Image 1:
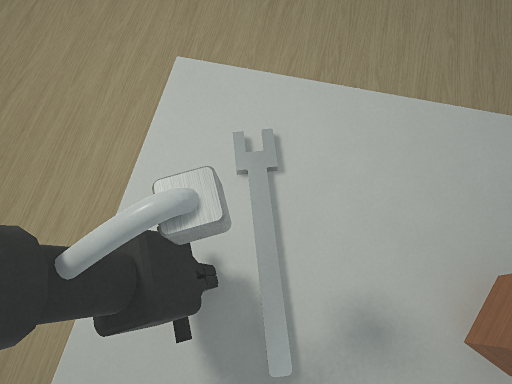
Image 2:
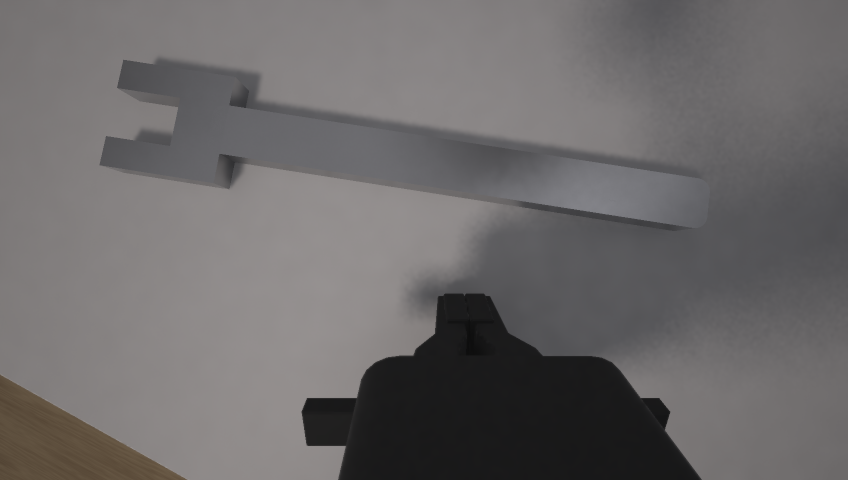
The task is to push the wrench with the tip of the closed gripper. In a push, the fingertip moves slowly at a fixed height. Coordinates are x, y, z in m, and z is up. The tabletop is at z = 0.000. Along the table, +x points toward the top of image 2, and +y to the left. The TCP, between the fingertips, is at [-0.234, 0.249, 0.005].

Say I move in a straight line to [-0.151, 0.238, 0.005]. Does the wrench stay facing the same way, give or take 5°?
No

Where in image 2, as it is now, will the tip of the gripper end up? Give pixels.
[486, 125]

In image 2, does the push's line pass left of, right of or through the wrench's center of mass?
Right of it
